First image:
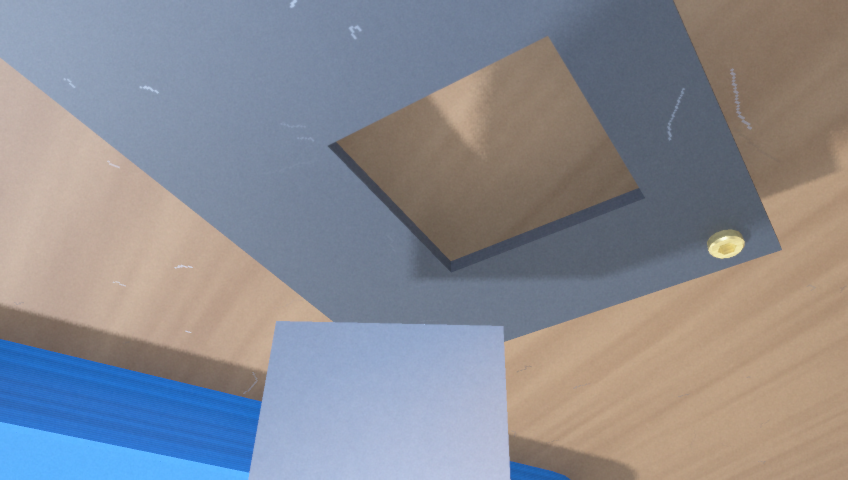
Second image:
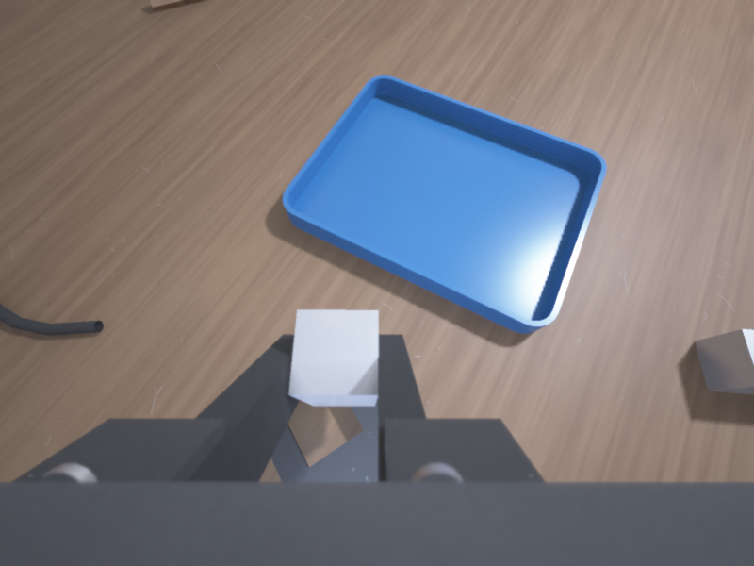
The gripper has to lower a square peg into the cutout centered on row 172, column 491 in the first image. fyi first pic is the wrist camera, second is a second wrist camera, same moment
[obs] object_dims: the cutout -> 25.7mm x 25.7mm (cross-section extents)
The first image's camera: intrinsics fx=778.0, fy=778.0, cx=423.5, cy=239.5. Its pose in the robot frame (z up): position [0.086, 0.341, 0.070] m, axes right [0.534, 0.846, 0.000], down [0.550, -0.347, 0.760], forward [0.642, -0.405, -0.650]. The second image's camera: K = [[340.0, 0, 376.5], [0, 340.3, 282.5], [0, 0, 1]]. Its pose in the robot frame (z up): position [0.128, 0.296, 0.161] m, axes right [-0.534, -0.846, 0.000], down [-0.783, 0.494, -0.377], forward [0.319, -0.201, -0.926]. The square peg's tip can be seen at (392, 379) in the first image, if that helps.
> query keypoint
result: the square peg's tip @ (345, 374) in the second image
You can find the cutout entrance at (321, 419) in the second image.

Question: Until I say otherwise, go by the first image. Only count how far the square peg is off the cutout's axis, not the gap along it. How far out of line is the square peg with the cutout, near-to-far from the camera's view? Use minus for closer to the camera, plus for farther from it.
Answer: +15.7 mm
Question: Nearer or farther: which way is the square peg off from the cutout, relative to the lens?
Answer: Farther
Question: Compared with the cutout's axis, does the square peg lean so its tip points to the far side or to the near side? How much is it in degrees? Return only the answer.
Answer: Near side, 1°
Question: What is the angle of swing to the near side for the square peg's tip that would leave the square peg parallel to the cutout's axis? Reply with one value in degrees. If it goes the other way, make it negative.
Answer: -1
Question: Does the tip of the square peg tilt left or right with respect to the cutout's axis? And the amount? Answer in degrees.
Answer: Right, 2°
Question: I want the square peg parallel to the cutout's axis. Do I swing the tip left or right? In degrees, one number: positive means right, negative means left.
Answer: -2
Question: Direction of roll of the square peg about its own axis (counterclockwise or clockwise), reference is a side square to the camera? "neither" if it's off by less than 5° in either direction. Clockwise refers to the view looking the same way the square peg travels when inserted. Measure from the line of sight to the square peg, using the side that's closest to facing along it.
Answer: neither
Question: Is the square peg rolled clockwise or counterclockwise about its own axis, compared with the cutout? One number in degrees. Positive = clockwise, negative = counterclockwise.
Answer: 32
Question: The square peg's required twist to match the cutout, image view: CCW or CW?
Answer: CCW
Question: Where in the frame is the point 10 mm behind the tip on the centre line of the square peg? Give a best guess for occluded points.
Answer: (387, 465)
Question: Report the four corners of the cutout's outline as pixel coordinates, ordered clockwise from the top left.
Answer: (327, 145), (547, 35), (645, 198), (451, 272)
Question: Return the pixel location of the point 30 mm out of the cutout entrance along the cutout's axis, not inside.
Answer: (512, 421)
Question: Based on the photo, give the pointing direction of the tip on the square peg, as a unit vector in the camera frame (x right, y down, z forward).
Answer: [0.03, -0.77, 0.63]
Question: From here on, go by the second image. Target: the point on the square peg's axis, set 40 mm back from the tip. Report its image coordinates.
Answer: (337, 353)
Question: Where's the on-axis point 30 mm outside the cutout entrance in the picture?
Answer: (307, 419)
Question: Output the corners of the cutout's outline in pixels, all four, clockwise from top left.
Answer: (279, 409), (332, 375), (363, 430), (308, 467)
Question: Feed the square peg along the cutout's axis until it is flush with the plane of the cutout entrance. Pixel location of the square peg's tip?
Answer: (348, 379)
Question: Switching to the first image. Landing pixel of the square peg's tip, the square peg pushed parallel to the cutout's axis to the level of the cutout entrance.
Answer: (396, 264)
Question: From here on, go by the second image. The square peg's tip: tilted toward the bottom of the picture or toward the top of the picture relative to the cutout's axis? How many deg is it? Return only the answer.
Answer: Down, 1°
